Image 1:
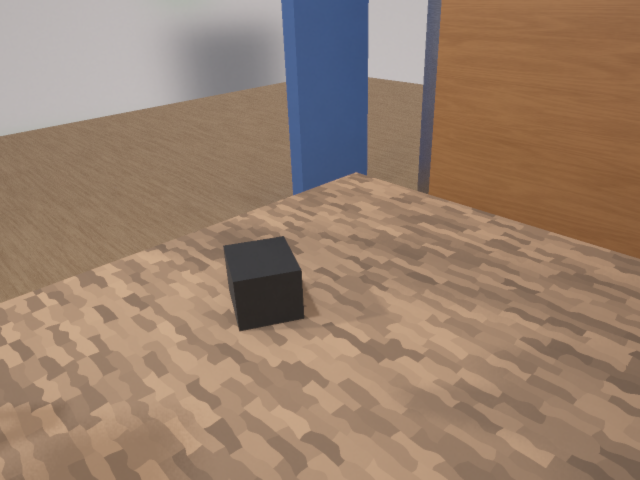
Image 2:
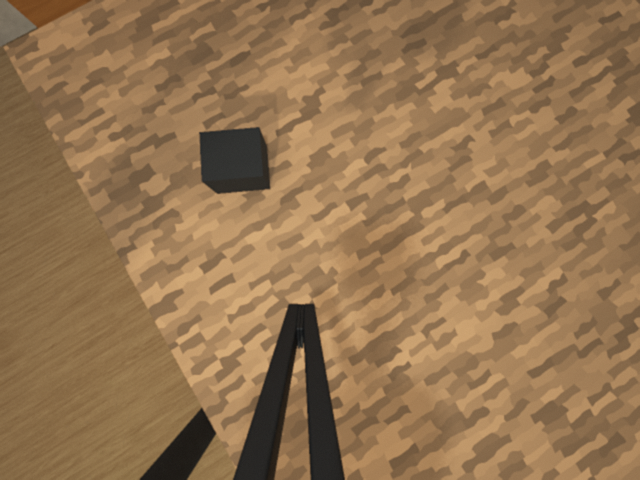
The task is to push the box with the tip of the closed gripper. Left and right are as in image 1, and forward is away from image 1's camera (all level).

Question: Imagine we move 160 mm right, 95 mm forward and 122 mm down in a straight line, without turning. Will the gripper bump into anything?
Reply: Yes.
